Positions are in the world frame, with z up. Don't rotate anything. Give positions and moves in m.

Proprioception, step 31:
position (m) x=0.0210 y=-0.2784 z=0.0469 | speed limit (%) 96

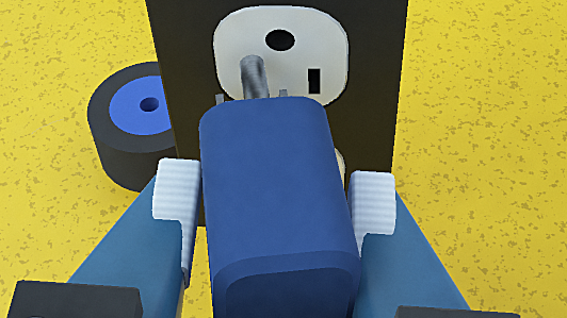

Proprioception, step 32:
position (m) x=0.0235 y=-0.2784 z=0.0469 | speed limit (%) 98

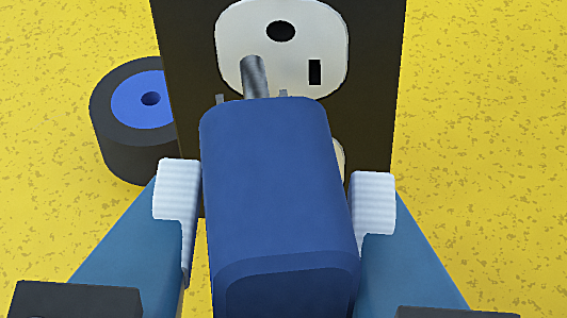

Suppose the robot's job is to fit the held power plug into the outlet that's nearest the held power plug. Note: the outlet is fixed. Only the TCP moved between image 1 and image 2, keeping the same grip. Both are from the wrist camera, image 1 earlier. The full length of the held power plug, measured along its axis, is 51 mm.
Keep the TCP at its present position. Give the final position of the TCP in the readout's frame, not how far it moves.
x=0.0235 y=-0.2784 z=0.0469

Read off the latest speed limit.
98%
